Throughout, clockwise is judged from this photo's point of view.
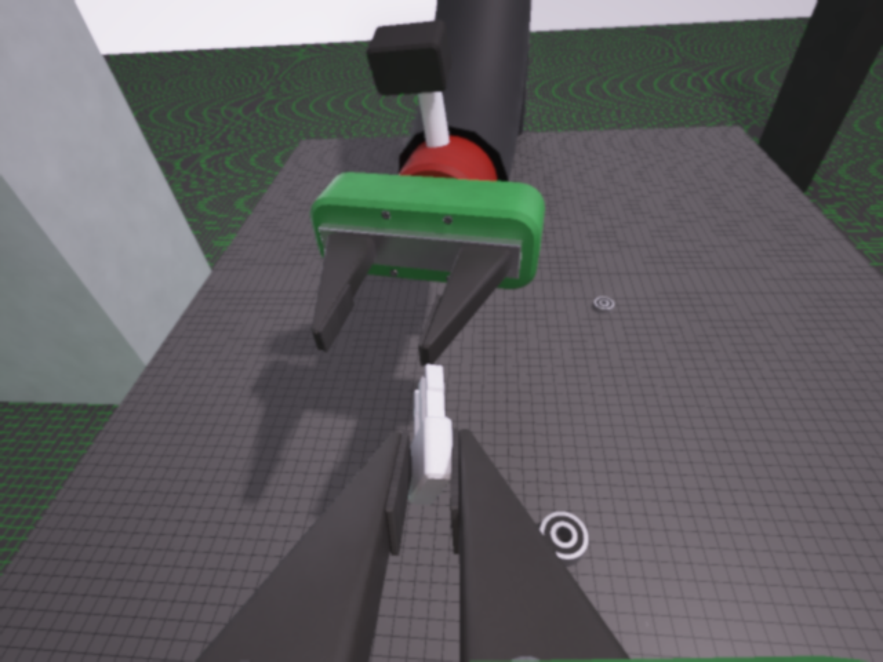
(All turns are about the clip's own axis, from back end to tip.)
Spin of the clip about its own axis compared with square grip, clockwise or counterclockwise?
clockwise
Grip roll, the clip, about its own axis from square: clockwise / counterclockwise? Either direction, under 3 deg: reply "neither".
clockwise
